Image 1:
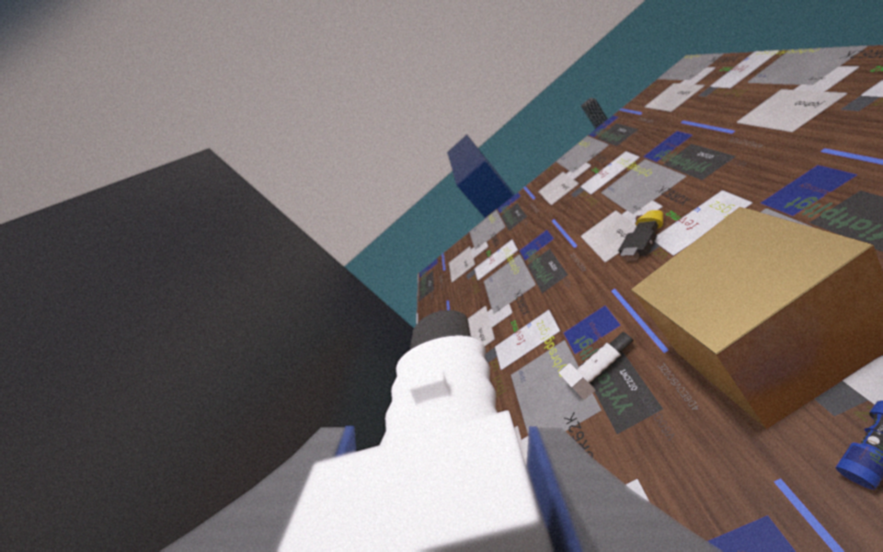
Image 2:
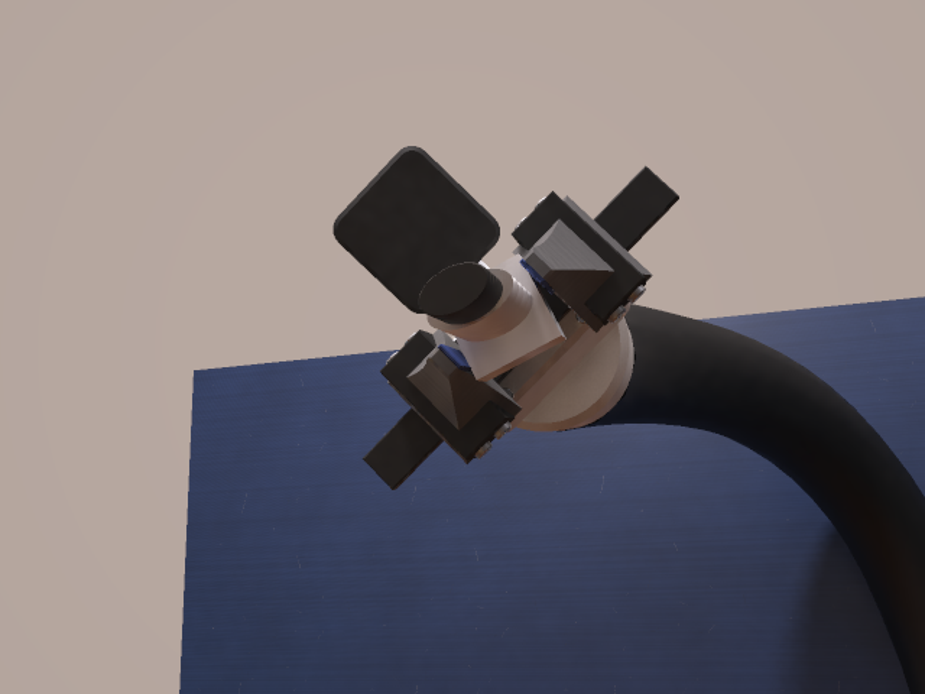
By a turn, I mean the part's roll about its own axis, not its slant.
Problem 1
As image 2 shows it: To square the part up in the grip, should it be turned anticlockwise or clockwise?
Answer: anticlockwise
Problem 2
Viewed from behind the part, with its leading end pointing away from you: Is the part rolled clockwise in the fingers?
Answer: no
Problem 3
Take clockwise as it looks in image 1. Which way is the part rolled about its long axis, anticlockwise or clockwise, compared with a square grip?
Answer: anticlockwise
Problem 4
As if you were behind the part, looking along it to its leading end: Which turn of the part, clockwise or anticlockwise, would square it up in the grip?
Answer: clockwise
